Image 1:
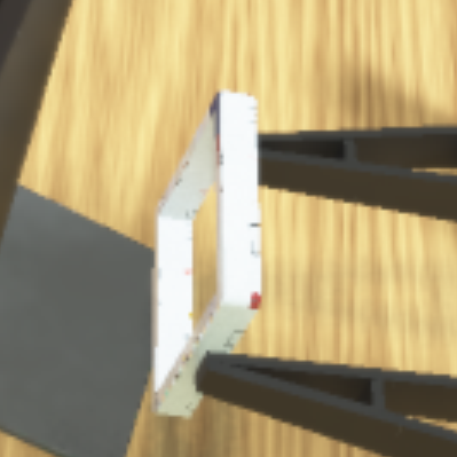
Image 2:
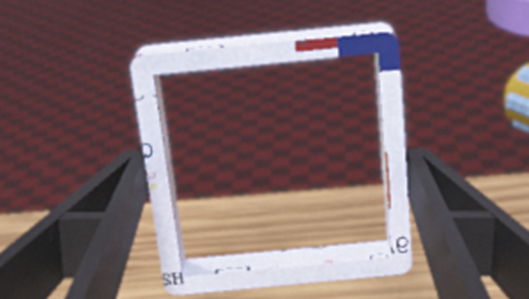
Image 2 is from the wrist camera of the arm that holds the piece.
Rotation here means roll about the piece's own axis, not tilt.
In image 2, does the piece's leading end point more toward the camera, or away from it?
away
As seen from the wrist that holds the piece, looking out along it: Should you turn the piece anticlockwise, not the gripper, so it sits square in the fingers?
no
